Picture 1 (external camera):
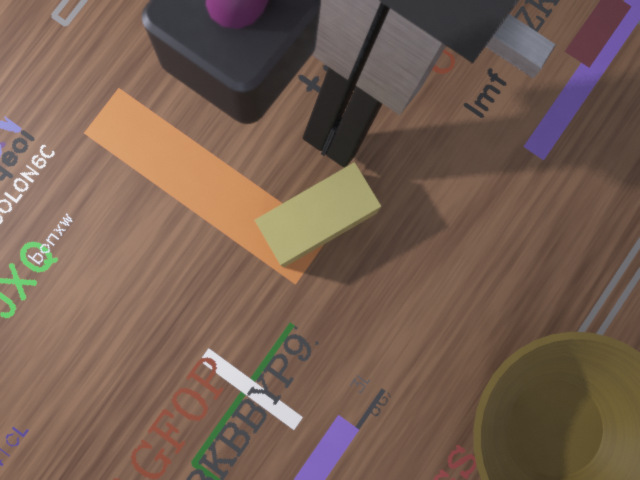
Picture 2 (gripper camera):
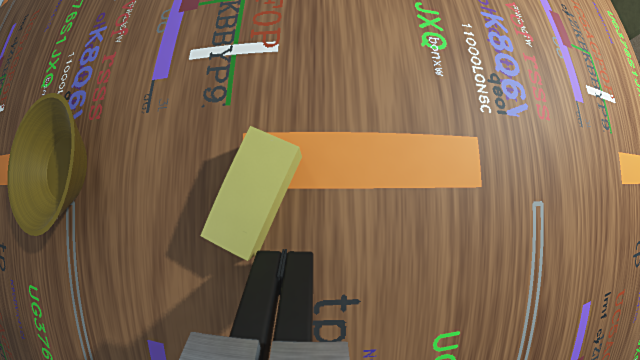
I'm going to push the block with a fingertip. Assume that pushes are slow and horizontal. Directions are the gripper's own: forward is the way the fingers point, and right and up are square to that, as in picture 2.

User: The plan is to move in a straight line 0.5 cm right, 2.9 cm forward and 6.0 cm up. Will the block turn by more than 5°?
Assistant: Yes
